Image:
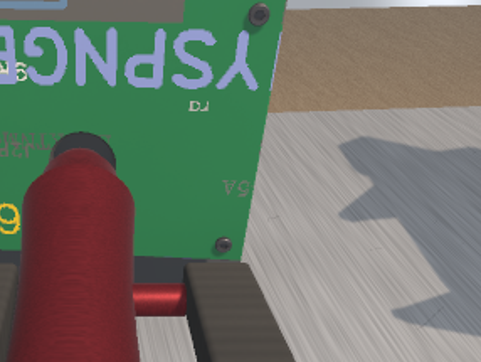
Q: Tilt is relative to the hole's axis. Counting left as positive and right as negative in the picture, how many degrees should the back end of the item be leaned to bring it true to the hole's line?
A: 6°
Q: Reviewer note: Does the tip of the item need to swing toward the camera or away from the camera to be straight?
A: The tip needs to swing 8° away from the camera.
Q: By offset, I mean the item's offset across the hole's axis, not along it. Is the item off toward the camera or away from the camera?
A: toward the camera
